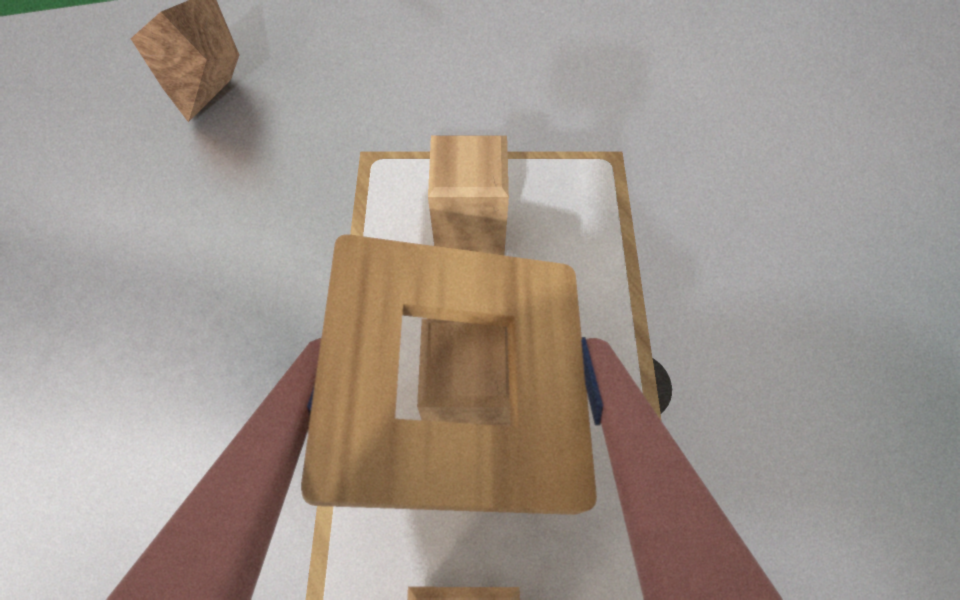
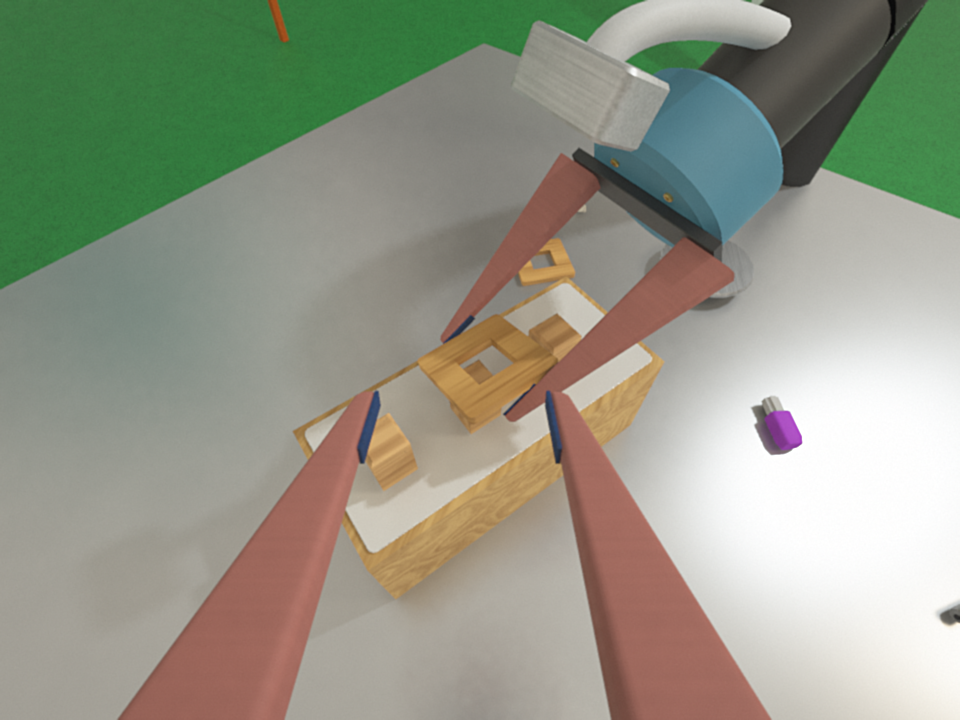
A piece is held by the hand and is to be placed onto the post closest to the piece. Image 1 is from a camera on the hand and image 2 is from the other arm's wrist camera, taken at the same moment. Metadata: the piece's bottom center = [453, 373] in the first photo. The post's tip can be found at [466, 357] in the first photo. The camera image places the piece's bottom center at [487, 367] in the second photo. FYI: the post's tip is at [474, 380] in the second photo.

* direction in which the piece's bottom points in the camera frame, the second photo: [0.17, 0.71, 0.68]
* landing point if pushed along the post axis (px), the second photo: [487, 376]
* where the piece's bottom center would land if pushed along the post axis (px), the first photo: [455, 386]
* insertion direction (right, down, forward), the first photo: [0.00, 0.45, 0.89]
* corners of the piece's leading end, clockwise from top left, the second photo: [418, 367], [498, 320], [561, 368], [473, 426]
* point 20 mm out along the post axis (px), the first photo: [464, 323]
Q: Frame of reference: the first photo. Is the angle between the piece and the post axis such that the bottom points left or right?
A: left
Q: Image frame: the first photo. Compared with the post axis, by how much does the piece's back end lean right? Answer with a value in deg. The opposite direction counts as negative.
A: 14
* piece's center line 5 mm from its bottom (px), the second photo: [485, 361]
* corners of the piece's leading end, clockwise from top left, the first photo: [335, 246], [566, 276], [586, 515], [299, 505]
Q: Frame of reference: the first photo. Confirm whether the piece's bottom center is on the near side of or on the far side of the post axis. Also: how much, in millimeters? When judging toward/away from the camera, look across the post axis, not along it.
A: 6.8 mm to the near side
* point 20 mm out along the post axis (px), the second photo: [473, 359]
